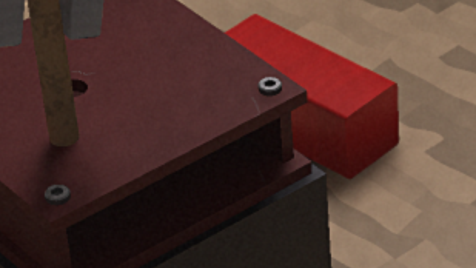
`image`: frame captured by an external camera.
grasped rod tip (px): (64, 137)
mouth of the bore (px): (72, 88)
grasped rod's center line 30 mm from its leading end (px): (45, 17)
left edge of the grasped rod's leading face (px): (49, 139)
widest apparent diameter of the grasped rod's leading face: 30 px
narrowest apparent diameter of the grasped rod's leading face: 18 px
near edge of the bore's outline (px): (74, 97)
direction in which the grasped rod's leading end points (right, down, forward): [-0.03, 0.75, 0.66]
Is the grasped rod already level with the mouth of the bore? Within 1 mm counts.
yes
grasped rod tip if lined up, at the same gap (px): (72, 87)
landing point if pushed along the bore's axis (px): (64, 137)
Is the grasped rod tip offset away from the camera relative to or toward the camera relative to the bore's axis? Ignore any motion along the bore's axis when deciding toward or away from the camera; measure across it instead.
toward
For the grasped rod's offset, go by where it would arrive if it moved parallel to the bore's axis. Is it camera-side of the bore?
Yes.
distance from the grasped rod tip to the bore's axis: 17.2 mm
